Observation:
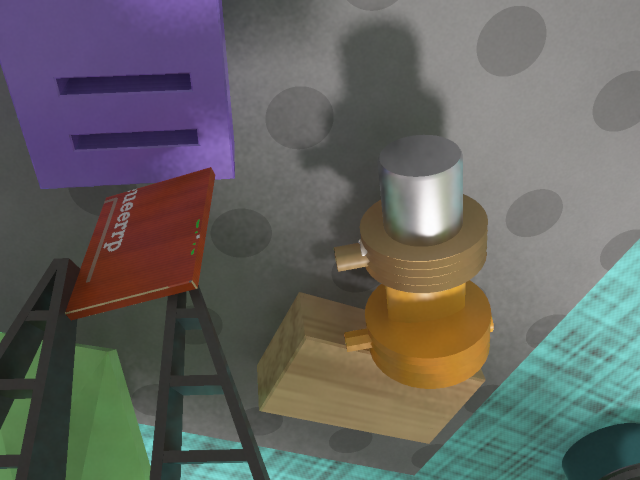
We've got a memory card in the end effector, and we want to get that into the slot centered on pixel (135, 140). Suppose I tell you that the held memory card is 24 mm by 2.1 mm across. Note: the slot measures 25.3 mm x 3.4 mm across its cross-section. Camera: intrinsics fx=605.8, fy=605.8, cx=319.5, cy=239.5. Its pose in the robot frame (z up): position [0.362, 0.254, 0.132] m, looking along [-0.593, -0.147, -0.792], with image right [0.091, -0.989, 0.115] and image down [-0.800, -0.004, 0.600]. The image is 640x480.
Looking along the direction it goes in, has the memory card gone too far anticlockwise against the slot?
Yes
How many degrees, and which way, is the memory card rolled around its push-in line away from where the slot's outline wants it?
19° counterclockwise.
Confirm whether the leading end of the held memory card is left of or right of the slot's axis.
Right
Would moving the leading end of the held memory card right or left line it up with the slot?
Left
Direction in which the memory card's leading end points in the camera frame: [-0.03, -0.68, 0.74]
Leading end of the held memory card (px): x=160, y=185
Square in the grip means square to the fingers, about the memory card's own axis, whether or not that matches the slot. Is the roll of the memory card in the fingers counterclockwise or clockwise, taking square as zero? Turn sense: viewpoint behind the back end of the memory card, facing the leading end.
Counterclockwise
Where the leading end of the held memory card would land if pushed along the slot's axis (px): x=162, y=171
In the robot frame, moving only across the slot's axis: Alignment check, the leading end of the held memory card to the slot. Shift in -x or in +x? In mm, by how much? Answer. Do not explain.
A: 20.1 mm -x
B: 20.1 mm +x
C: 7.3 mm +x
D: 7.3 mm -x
C
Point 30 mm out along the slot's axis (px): x=113, y=224
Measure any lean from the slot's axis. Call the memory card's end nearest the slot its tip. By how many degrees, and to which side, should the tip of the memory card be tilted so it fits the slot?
3° to the left
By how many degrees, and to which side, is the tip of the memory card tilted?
3° to the right
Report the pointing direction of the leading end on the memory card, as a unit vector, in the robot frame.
[0.10, -0.07, -0.99]
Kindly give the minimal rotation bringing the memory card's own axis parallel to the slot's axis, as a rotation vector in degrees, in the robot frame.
[4, 6, 0]
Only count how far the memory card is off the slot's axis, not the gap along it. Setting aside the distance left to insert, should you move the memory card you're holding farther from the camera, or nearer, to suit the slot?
Nearer
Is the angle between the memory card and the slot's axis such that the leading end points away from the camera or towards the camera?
Towards
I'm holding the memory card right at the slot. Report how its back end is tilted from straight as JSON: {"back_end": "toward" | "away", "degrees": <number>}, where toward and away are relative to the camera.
{"back_end": "away", "degrees": 7}
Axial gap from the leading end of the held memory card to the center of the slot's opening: 5.9 mm
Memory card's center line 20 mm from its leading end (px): x=142, y=252
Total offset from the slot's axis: 8.8 mm
